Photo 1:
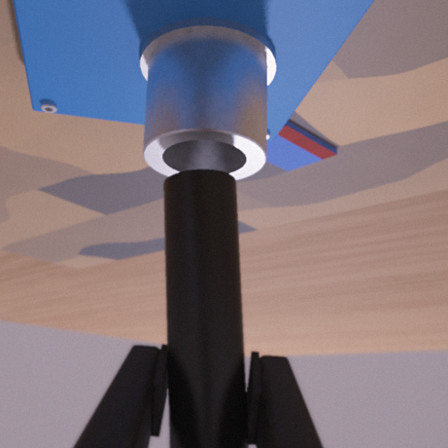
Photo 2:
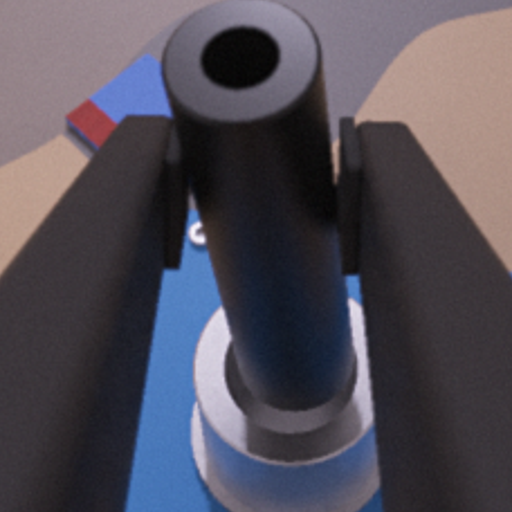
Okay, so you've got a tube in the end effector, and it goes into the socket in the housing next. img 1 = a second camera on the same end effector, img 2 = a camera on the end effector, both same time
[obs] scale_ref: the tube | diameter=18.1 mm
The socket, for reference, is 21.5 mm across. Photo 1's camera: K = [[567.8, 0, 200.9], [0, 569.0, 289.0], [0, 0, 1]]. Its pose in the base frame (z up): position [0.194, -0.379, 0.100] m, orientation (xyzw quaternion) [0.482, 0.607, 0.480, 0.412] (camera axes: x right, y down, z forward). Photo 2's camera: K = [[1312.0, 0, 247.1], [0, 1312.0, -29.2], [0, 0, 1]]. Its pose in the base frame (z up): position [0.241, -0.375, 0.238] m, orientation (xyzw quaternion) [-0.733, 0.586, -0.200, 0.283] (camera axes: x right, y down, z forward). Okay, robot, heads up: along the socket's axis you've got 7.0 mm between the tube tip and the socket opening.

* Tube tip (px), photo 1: (199, 183)
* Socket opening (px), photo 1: (204, 159)
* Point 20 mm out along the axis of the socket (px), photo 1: (201, 235)
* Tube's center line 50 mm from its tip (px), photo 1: (207, 388)
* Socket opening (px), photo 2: (290, 366)
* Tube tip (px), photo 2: (295, 354)
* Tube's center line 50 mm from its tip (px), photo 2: (263, 181)
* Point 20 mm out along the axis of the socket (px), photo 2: (288, 309)
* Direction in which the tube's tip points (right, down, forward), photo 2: [0.11, 0.65, 0.75]
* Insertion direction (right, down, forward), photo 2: [0.04, 0.65, 0.76]
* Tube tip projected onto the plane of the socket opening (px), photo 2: (296, 373)
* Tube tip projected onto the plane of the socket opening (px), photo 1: (200, 157)
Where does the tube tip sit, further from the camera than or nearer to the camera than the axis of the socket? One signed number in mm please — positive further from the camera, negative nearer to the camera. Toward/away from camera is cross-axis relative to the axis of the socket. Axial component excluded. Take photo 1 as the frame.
-1
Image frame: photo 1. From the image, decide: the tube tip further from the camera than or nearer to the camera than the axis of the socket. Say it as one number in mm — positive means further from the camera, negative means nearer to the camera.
-1
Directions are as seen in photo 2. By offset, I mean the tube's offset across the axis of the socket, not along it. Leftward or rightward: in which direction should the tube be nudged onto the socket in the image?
Leftward
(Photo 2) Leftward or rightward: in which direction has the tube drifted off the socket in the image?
Rightward
